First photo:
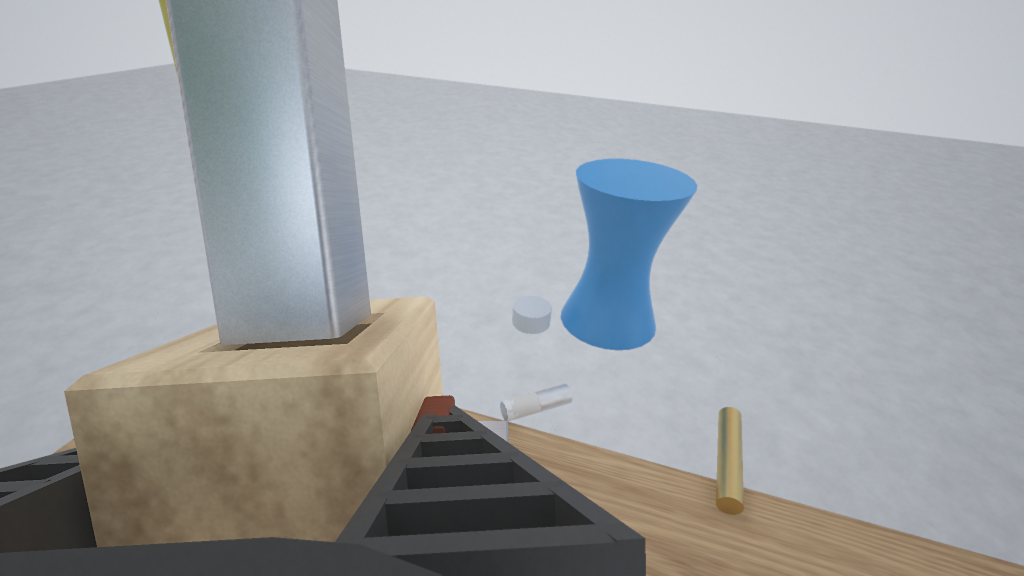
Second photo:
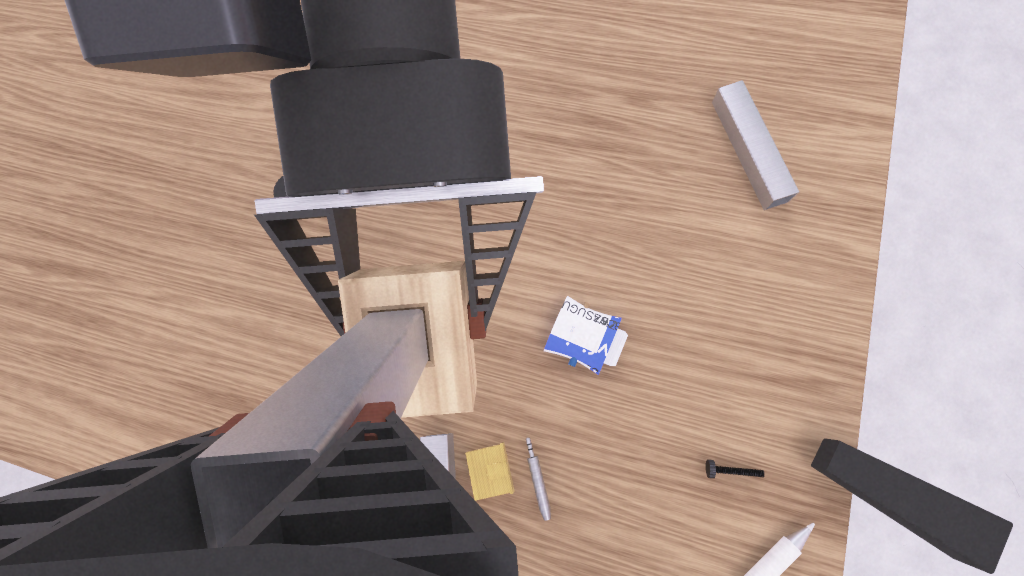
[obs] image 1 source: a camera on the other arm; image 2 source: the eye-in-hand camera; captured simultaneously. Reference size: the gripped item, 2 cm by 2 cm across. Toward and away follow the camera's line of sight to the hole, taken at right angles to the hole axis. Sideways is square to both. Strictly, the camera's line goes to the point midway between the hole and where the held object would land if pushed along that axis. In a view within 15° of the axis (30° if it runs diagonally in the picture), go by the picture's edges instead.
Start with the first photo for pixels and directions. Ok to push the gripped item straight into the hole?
Yes. It's lined up and straight, so push it straight in.
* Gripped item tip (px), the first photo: (303, 327)
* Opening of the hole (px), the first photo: (303, 330)
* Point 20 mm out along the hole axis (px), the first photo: (289, 219)
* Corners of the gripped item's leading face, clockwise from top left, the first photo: (216, 345), (274, 318), (373, 312), (339, 338)
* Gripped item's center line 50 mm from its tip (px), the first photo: (265, 35)
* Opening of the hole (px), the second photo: (398, 337)
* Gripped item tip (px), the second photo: (397, 338)
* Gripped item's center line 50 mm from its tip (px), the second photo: (357, 391)
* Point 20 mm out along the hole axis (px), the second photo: (385, 354)
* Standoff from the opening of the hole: 0.5 mm
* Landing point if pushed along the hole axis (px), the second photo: (398, 337)
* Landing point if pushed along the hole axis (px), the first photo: (303, 330)
